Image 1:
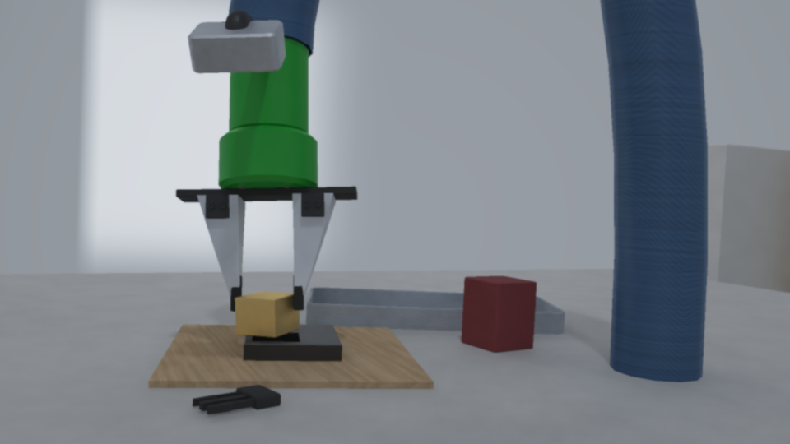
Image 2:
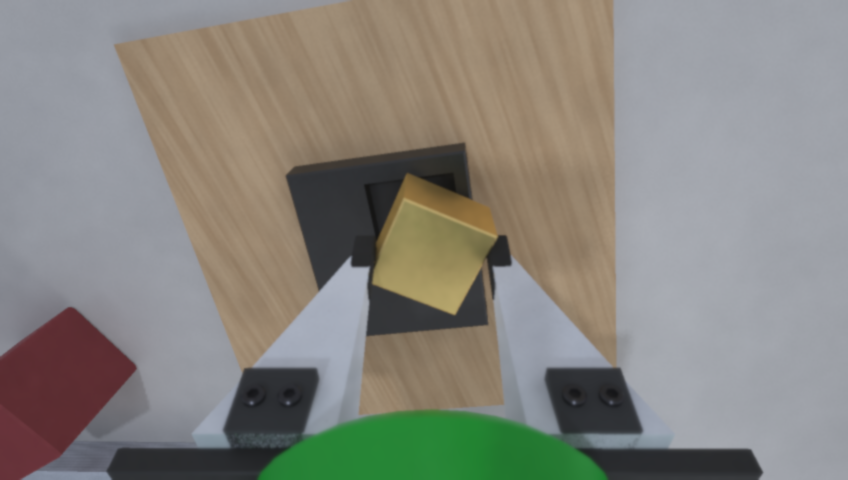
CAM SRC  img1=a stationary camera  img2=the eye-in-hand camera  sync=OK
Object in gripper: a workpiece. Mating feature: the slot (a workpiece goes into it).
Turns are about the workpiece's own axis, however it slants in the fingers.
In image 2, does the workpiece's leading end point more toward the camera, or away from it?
away

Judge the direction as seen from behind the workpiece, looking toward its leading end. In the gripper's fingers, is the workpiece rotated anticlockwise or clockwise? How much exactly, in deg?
clockwise, 24°
